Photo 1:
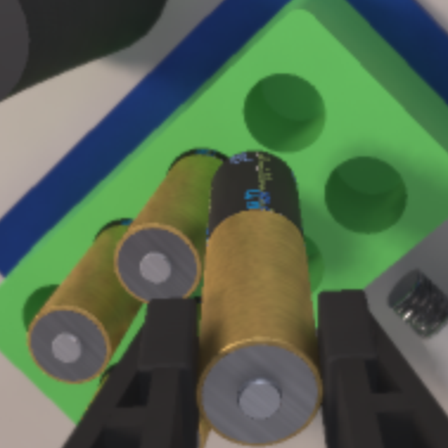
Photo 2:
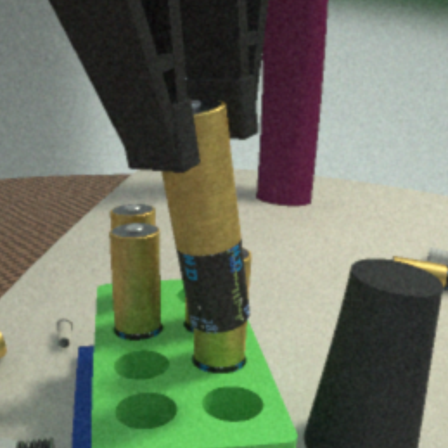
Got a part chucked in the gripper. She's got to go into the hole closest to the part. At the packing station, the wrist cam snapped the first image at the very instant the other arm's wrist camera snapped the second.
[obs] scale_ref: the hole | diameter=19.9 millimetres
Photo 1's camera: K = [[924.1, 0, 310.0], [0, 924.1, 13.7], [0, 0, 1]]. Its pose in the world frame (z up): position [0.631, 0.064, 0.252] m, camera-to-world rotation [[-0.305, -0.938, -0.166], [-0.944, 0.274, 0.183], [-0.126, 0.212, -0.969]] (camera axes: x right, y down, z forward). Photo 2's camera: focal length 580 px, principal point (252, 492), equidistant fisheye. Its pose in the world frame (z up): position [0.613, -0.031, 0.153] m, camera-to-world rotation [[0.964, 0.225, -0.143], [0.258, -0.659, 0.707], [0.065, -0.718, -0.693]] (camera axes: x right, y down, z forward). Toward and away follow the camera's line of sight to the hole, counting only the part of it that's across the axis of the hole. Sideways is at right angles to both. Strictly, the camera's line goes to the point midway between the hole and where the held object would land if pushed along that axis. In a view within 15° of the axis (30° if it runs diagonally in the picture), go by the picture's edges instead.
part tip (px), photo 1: (254, 189)
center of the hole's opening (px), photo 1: (284, 113)
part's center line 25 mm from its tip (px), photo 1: (255, 250)
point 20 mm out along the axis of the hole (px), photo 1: (270, 142)
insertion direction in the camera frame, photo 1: [0.13, -0.21, 0.97]
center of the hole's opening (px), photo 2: (232, 403)
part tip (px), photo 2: (220, 316)
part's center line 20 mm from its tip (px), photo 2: (211, 259)
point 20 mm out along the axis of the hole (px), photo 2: (235, 349)
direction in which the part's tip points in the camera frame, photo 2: [0.09, 0.62, 0.78]
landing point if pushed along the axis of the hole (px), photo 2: (217, 392)
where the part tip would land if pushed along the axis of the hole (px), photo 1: (275, 143)

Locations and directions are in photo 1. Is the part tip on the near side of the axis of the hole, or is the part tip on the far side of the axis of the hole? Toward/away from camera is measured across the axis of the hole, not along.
far side

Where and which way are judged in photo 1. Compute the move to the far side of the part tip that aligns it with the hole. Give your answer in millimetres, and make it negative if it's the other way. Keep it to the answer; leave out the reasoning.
-8

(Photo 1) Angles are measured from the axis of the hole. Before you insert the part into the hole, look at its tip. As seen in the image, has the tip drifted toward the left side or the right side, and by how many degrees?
The left side, 12 degrees

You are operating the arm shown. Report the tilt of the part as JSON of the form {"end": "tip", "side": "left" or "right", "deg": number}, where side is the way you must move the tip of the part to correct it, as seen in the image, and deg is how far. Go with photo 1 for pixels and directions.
{"end": "tip", "side": "right", "deg": 12}

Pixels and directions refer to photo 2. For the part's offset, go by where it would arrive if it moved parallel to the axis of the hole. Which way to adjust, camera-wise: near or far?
Near.

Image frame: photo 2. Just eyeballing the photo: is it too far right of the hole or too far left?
It's too far left.

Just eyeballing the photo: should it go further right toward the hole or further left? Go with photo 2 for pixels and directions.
It should go further right.
